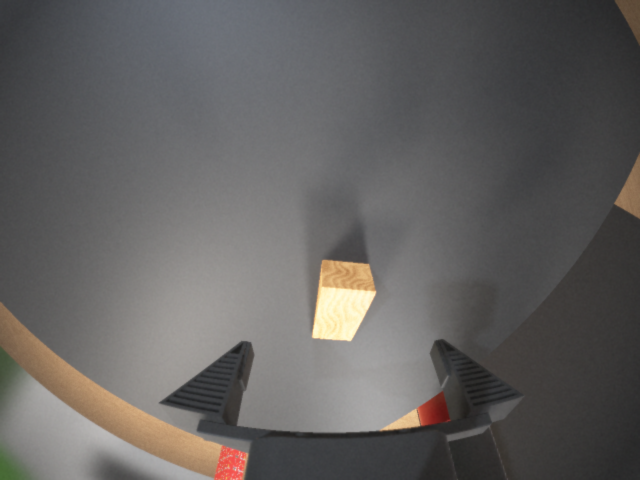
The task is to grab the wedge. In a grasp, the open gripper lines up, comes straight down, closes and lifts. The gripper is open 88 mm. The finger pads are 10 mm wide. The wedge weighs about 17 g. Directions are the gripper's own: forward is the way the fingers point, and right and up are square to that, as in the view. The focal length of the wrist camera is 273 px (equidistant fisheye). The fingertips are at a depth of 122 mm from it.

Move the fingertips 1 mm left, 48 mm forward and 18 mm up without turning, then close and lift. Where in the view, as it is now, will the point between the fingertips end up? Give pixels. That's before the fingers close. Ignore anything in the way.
(340, 266)

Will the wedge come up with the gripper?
Yes
